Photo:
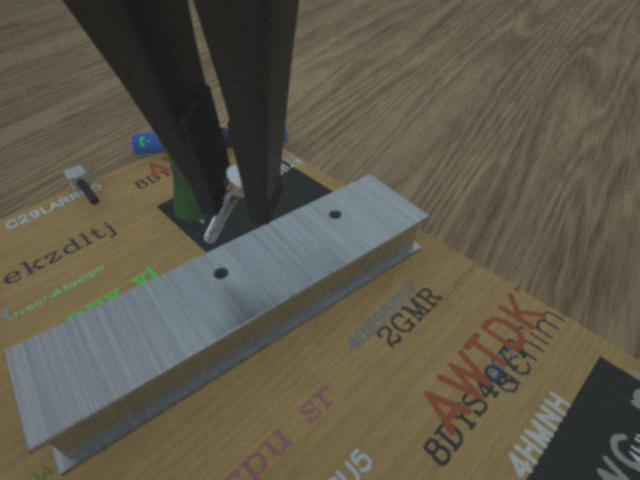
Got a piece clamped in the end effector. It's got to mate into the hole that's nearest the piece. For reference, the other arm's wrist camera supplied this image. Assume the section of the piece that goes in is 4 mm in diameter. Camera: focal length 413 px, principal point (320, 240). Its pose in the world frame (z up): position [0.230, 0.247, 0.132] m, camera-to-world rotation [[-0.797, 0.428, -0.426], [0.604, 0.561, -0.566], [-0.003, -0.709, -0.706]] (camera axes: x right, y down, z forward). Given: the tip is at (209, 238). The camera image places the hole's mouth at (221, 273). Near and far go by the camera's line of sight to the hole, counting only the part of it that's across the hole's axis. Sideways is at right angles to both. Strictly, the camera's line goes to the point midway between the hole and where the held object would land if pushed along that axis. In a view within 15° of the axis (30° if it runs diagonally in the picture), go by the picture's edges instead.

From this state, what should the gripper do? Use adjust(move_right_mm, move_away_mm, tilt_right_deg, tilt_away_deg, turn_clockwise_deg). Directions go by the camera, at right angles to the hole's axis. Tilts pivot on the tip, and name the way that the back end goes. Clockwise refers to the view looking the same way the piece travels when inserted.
adjust(0.8, -3.7, -27, 13, 0)

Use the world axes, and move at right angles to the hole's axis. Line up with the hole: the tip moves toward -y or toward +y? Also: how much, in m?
0.0037 m +y

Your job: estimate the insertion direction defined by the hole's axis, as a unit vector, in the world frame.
[0.00, 0.00, -1.00]

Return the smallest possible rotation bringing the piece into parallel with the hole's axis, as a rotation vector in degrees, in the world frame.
[19, 22, 0]

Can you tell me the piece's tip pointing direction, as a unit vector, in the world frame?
[0.37, -0.32, -0.87]
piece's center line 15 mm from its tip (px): (224, 210)
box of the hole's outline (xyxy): [213, 267, 228, 279]
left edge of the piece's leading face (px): (203, 238)
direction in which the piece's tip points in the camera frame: [-0.49, 0.60, 0.64]
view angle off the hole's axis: 42°
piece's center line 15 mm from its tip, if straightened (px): (200, 204)
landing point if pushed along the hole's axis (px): (216, 266)
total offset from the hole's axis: 0.0037 m
